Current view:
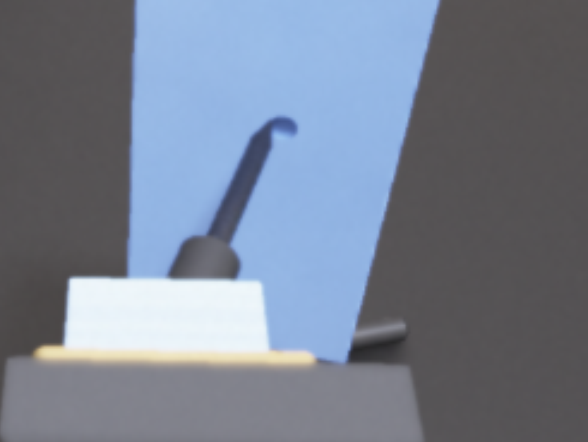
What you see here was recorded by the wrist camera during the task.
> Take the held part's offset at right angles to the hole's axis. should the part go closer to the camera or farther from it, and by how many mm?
farther from the camera, 3.1 mm
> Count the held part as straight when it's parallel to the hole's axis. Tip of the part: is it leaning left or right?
Right.
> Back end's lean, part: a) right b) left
b
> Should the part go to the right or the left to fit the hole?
It should go to the right.
